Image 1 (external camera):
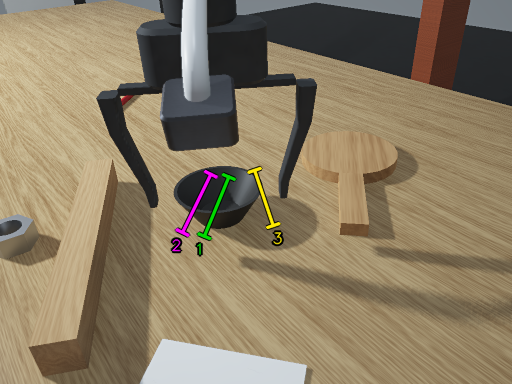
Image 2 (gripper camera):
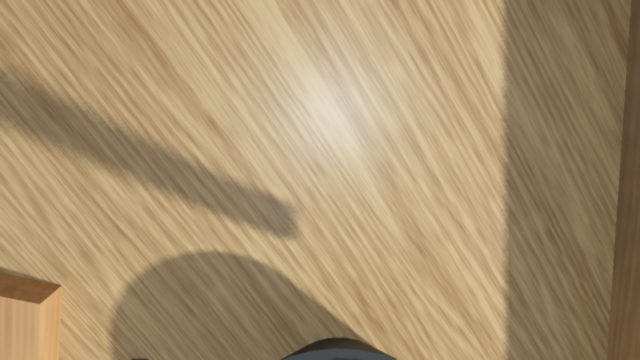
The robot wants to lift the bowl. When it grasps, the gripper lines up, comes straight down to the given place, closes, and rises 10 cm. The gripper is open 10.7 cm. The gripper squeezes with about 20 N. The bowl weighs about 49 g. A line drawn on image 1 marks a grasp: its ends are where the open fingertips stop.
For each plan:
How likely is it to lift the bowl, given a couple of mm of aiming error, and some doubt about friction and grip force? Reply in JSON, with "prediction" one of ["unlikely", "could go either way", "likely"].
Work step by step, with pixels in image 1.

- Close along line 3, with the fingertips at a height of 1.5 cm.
Open fingertips: (254, 170) and (273, 225)
Way in: clear.
The fingers overlap it by 1.8 cm from their tips.
They only catch its edge, so the first finger pushes it aside.
Answer: {"prediction": "unlikely"}
